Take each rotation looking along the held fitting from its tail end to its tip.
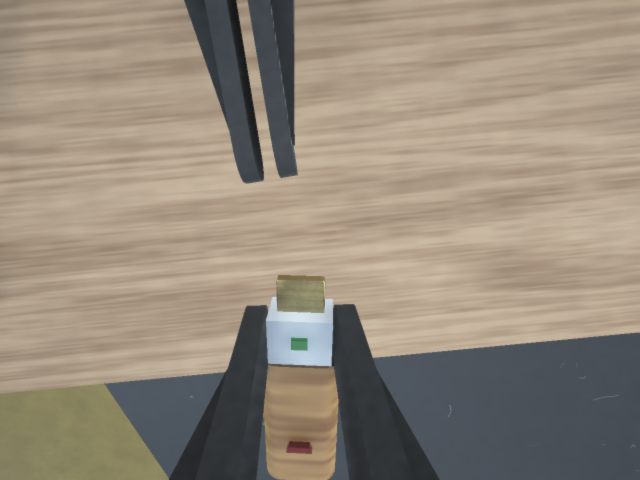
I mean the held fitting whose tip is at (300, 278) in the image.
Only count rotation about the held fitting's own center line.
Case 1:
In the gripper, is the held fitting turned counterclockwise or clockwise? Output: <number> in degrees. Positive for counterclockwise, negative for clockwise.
4.9

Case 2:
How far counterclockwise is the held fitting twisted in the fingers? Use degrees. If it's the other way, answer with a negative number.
4.9
